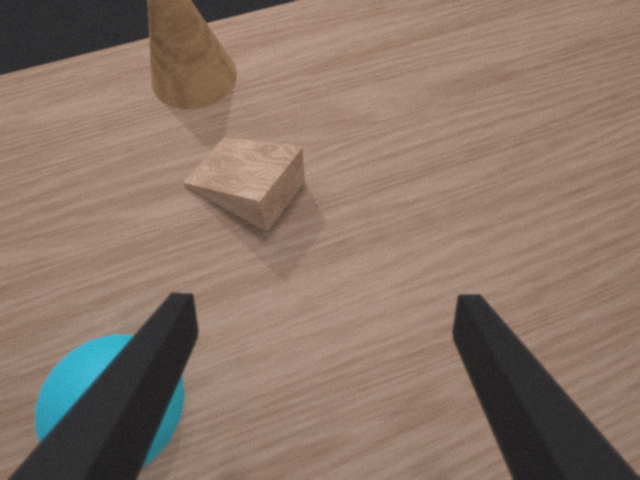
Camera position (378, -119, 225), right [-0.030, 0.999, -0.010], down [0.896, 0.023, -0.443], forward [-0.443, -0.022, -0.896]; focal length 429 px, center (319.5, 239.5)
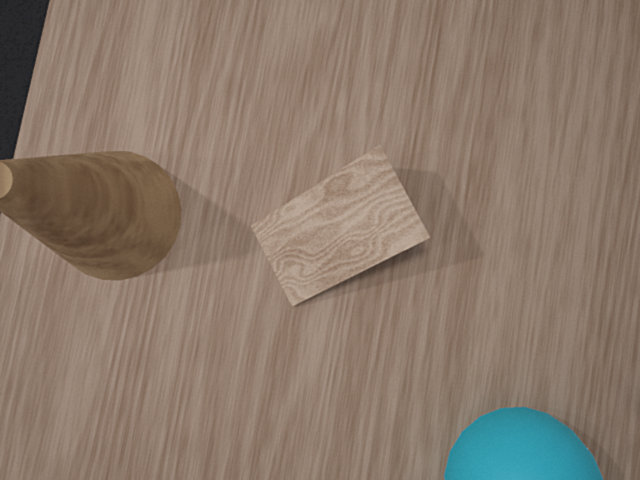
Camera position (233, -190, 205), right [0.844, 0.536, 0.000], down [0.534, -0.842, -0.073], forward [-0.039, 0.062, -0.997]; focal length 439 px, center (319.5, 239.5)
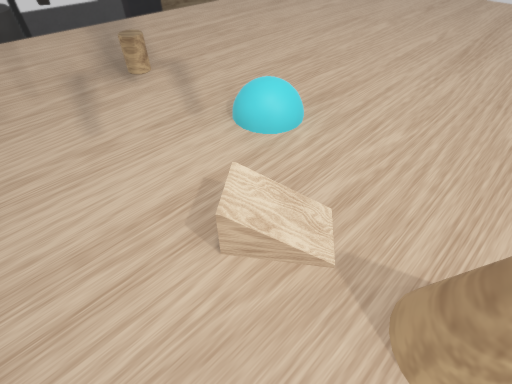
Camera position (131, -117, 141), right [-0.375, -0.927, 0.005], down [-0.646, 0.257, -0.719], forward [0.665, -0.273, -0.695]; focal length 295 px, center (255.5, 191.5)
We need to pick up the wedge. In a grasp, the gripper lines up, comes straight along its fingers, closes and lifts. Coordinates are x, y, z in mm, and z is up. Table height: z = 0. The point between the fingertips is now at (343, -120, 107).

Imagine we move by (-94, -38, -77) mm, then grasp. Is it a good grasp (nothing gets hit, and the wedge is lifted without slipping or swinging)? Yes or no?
No

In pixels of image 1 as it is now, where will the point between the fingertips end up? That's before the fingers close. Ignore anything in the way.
(258, 183)

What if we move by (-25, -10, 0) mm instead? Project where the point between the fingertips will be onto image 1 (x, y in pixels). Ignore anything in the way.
(295, 232)

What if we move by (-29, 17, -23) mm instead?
(373, 254)

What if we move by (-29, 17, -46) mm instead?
(369, 279)

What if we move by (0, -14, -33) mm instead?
(284, 339)
